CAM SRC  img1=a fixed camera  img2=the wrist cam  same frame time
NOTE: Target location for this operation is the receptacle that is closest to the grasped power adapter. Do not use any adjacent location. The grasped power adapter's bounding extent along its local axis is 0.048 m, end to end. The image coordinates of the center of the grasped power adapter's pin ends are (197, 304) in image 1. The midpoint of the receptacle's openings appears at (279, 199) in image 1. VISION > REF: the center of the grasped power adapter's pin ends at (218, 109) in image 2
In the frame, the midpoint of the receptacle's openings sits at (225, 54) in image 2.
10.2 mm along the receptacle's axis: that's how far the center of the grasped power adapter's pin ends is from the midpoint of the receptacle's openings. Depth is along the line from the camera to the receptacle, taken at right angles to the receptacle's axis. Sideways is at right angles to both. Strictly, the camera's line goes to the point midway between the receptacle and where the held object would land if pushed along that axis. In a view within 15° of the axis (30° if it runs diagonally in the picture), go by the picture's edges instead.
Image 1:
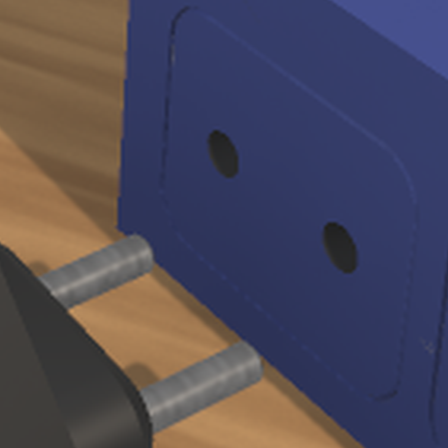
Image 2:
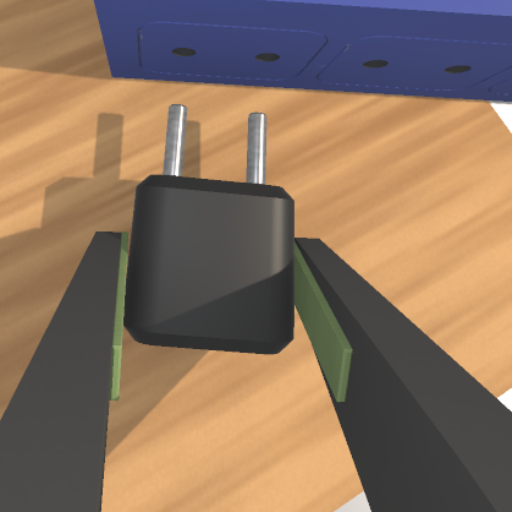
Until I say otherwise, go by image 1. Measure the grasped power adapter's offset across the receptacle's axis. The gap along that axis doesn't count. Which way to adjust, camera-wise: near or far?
Near.
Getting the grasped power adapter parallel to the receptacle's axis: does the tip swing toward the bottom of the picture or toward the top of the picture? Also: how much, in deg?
1 deg down
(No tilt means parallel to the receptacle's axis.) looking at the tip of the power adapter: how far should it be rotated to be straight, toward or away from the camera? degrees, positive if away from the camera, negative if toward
+3°
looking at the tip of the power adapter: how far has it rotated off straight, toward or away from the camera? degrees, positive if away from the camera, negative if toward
-3°
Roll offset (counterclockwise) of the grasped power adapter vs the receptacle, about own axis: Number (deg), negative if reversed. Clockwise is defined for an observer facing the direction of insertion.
-3
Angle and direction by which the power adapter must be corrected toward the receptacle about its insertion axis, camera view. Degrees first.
3° counterclockwise
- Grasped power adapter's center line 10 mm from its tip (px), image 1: (120, 340)
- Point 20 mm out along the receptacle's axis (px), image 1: (130, 264)
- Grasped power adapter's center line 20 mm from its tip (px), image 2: (213, 198)
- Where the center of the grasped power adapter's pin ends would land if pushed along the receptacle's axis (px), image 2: (218, 68)
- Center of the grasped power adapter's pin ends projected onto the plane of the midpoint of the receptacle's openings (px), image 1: (271, 270)
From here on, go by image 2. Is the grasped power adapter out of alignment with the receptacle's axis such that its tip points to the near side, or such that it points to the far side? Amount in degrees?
3 deg to the near side
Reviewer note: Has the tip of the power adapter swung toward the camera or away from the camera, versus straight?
The tip has swung 3° toward the camera.
